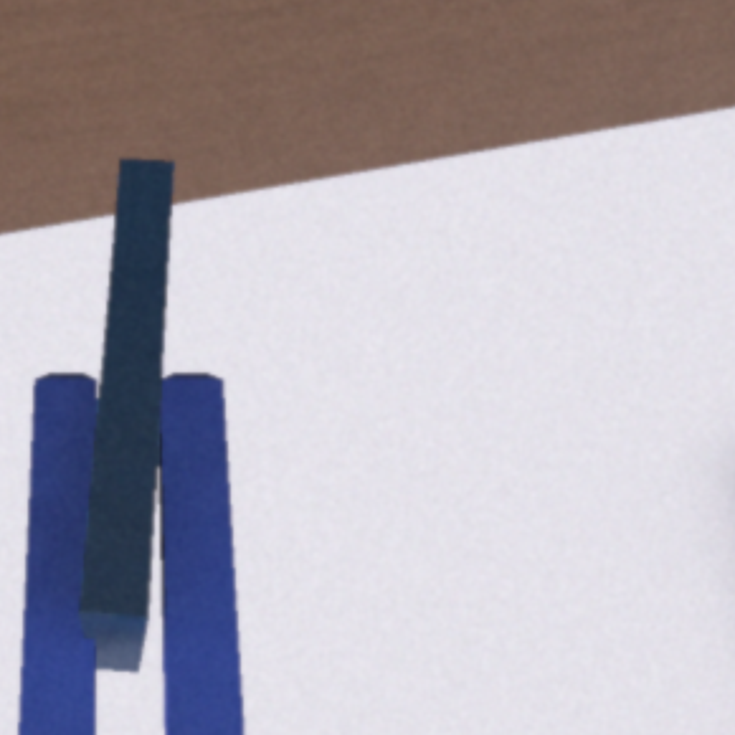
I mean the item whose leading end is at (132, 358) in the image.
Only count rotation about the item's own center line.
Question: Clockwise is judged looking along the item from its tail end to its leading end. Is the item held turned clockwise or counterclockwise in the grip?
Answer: Counterclockwise
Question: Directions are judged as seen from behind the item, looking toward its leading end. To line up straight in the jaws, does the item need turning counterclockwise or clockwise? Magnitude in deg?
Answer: 4 degrees clockwise
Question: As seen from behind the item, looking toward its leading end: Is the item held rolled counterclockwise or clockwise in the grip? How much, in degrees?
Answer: 4 degrees counterclockwise
